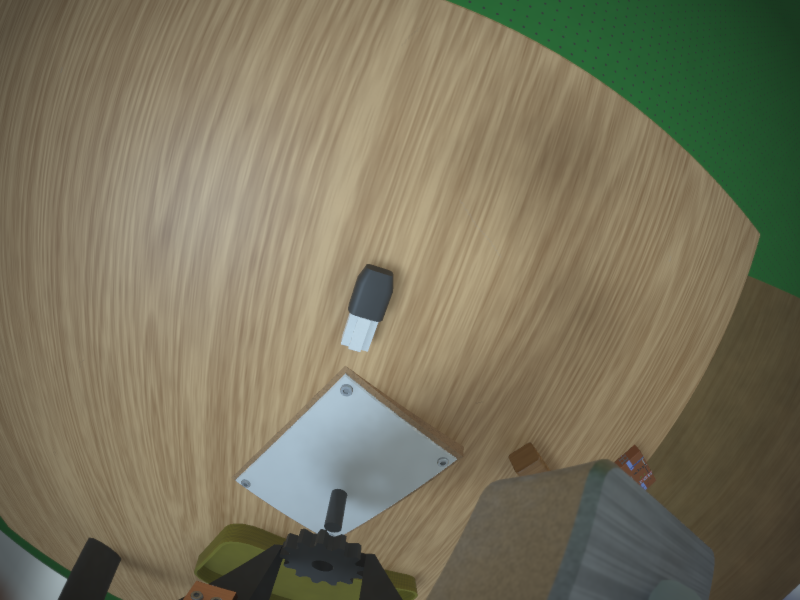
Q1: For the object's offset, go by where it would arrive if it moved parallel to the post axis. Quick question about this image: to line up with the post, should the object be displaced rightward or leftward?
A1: It should be displaced rightward.
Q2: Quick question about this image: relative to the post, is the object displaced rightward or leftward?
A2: It's displaced leftward.
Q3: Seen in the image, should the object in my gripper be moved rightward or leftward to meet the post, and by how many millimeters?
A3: Rightward, 1.4 mm
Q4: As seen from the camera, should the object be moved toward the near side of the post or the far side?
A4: far
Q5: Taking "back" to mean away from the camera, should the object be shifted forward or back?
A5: back
